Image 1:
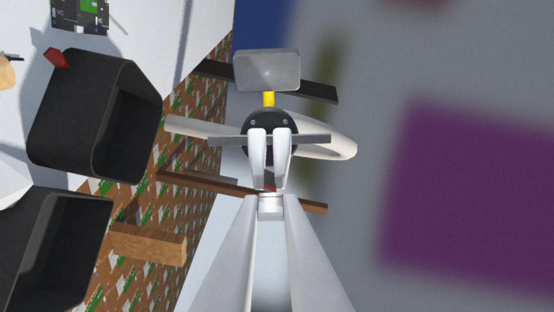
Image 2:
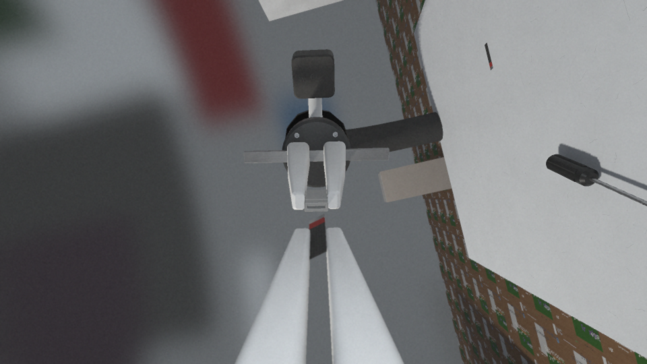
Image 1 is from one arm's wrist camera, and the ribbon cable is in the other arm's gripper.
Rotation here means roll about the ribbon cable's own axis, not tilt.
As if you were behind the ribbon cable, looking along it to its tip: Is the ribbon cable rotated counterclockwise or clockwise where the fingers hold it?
Counterclockwise
